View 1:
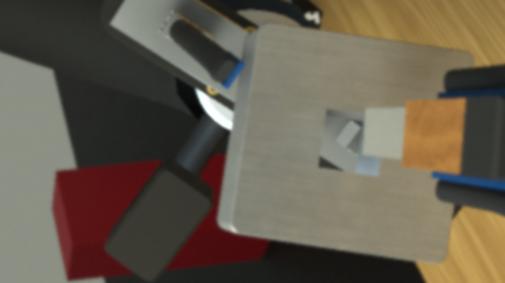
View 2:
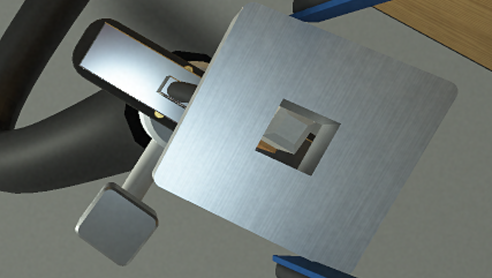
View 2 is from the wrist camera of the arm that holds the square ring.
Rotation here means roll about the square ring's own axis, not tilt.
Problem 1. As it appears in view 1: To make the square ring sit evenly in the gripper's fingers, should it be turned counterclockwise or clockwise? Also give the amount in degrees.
clockwise, 23.7 deg

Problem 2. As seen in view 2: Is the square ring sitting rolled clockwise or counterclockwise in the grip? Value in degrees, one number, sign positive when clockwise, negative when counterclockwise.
+23.7

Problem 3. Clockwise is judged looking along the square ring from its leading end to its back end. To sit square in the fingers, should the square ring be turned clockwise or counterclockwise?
clockwise
